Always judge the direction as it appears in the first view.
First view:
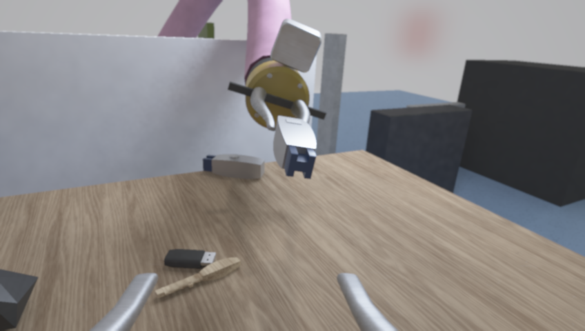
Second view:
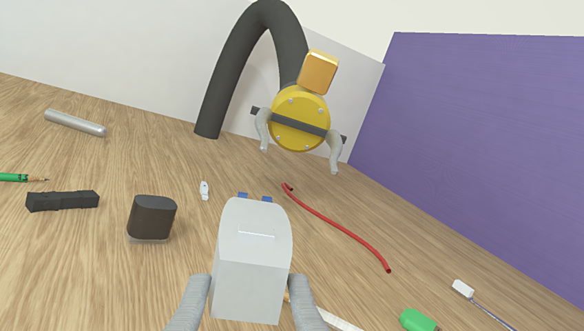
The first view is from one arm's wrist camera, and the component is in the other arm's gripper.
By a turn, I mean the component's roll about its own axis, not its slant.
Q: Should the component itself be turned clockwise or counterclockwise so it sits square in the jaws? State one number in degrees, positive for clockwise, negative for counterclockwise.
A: +8.1
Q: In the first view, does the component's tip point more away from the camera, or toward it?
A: toward
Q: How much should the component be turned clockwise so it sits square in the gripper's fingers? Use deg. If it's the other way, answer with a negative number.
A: +8.1
